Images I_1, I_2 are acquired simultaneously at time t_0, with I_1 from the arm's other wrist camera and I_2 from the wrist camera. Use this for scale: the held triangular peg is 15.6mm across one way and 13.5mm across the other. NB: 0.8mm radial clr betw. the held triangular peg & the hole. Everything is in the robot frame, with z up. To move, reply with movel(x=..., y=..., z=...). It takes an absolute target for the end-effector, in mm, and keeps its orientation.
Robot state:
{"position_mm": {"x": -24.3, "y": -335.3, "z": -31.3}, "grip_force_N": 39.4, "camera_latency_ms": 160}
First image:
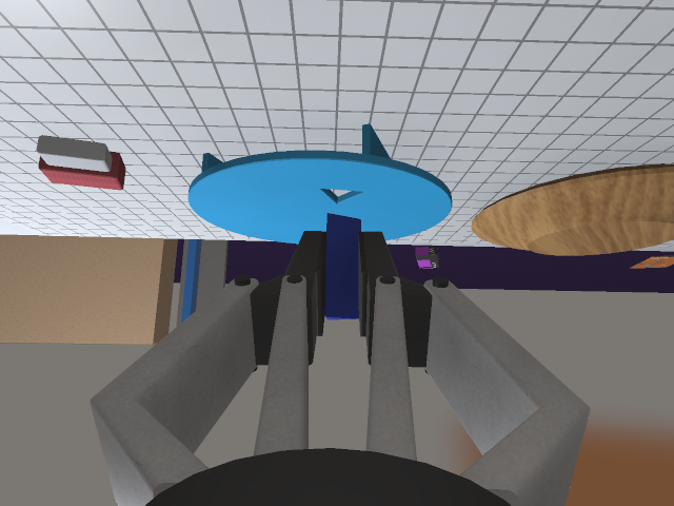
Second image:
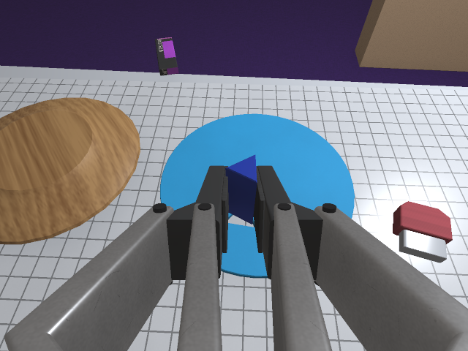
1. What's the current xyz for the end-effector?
{"x": -24.3, "y": -335.3, "z": -31.3}

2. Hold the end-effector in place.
movel(x=-24.3, y=-335.3, z=-31.3)

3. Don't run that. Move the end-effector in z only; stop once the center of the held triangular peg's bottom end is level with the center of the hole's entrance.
movel(x=-24.3, y=-335.3, z=-42.6)

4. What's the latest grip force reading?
39.4 N
